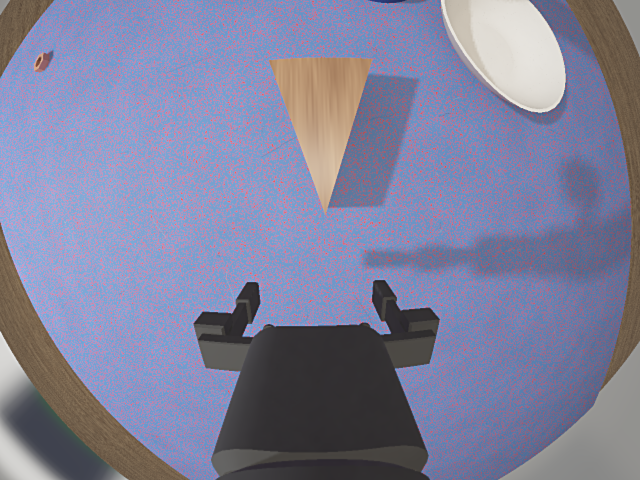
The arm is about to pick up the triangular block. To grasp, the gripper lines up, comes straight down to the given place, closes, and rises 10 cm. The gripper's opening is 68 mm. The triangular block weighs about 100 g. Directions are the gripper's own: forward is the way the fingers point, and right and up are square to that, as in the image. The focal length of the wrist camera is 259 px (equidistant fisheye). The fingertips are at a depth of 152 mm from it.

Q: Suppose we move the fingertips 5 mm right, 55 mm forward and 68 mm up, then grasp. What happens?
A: It's held firmly, and lifts cleanly.

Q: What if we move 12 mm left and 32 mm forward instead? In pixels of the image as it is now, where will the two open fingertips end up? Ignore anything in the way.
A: (252, 274) and (346, 273)

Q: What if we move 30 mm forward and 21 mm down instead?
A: (270, 301) and (362, 299)
